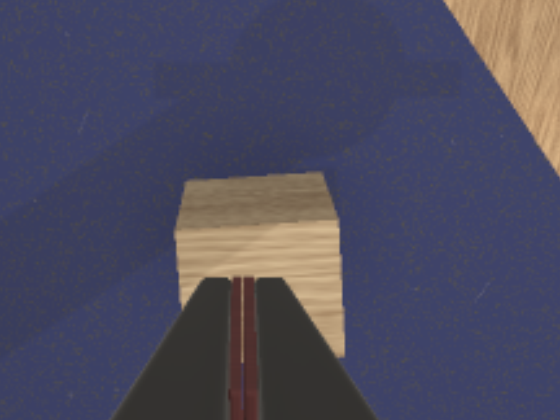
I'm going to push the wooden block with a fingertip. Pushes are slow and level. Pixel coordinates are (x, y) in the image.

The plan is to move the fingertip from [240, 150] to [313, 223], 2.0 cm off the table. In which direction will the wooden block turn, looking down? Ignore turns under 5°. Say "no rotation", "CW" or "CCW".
CW
